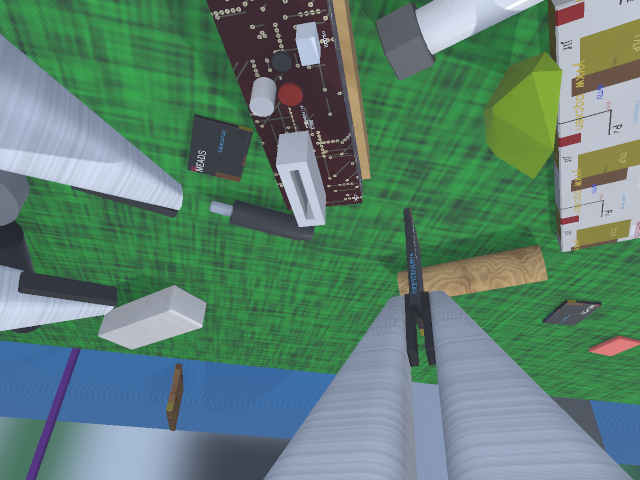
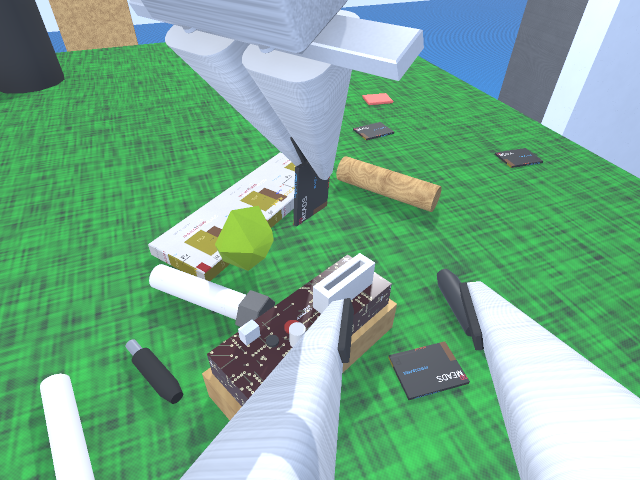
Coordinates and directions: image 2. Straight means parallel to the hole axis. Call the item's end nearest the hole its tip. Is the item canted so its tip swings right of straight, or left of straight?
Left
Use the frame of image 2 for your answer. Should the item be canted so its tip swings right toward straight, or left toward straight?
Right
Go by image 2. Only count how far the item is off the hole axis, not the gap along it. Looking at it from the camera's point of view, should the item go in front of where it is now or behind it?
front
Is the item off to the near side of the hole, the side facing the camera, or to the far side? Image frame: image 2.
far
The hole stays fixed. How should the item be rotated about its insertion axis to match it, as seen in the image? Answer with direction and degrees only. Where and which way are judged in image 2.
clockwise 6 degrees
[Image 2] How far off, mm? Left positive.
17 mm
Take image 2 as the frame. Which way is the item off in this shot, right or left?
It's off to the left.
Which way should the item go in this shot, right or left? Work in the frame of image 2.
It should go right.
